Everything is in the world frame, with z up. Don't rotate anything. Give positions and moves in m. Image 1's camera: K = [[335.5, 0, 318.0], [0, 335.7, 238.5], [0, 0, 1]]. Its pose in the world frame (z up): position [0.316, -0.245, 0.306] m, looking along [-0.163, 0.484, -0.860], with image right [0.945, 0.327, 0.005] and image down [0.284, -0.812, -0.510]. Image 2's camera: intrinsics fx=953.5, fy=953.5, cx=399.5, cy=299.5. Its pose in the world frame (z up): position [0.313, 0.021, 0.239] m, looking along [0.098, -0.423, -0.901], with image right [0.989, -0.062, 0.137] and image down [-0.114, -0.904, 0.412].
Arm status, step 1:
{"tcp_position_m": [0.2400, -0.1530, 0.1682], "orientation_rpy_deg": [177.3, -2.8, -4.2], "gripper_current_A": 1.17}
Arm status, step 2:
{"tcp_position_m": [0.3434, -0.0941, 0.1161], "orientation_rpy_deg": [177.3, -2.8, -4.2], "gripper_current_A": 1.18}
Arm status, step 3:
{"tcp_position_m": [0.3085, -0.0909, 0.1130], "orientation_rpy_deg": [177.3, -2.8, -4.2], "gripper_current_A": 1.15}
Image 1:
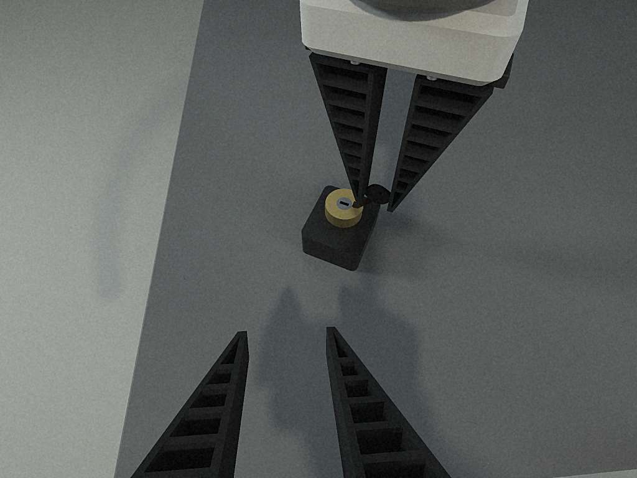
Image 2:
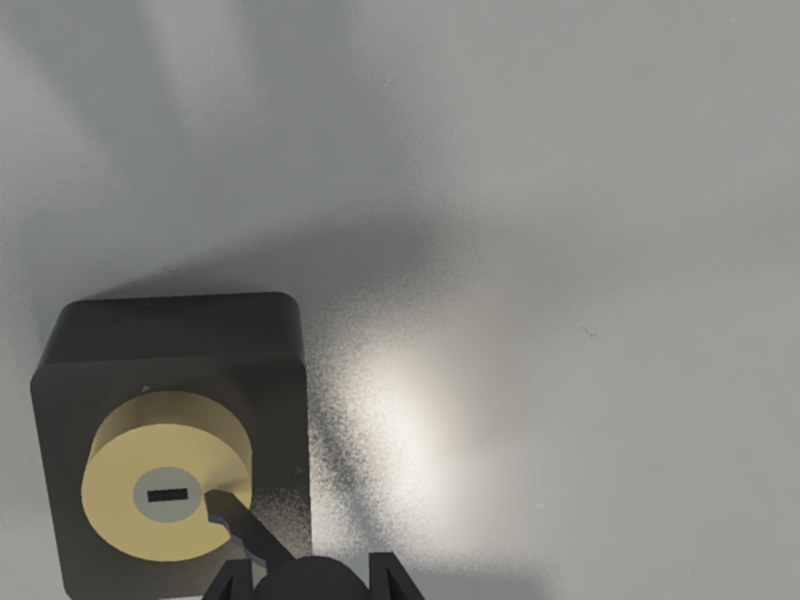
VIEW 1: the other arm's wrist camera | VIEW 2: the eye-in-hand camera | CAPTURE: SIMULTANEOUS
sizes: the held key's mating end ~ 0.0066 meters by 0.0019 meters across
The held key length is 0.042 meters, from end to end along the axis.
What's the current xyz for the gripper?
[0.3085, -0.0909, 0.1130]
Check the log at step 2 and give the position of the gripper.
[0.3434, -0.0941, 0.1161]
